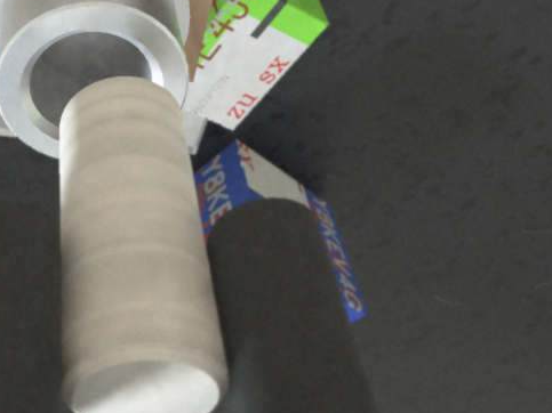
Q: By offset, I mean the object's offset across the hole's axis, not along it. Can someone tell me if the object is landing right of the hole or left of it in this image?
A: It's landing right of it.

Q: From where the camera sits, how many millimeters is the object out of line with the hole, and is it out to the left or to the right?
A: 4 mm, to the right

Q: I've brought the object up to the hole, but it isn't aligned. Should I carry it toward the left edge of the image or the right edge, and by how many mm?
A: The left edge, 4 mm
